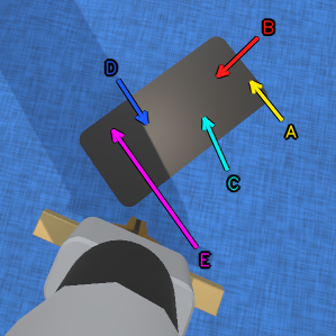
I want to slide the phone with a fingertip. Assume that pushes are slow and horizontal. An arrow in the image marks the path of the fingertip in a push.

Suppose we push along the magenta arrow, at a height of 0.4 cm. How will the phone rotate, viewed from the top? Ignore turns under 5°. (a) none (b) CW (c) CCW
b
